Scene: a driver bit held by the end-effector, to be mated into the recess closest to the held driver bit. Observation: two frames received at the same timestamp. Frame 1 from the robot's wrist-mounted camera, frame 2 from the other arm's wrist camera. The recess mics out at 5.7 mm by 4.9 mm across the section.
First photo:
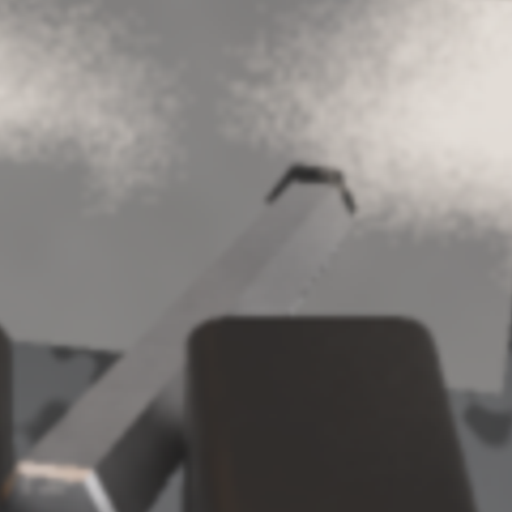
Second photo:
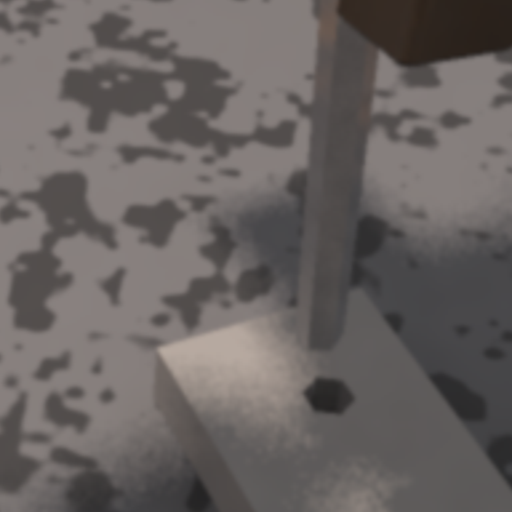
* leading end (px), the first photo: [312, 219]
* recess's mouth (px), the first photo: [311, 204]
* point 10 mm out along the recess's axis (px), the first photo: [308, 260]
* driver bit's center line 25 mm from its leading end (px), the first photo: [239, 306]
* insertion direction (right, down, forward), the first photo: [0.11, -0.28, 0.95]
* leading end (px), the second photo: [319, 334]
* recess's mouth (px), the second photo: [328, 395]
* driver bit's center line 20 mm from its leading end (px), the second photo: [331, 214]
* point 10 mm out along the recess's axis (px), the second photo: [342, 330]
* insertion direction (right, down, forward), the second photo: [0.00, 0.66, 0.75]
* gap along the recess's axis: 1.05 cm
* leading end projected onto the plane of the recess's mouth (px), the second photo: [305, 402]
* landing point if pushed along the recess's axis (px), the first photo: [316, 162]
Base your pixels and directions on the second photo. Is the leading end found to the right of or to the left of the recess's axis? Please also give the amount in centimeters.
0.22 cm left
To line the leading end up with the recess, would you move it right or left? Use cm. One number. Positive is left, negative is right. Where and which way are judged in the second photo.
-0.22
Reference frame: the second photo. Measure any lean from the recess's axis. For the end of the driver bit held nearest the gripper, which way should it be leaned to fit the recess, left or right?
right
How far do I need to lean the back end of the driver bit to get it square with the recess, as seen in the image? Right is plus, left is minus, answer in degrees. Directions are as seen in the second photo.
3°
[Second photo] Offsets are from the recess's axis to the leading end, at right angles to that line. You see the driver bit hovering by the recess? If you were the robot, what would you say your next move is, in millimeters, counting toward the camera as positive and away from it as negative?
-1.6 mm
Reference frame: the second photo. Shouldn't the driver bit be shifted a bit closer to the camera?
No
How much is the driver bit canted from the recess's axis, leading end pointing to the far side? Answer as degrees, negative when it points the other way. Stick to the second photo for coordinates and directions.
11
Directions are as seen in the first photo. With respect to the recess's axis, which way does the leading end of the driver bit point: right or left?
right
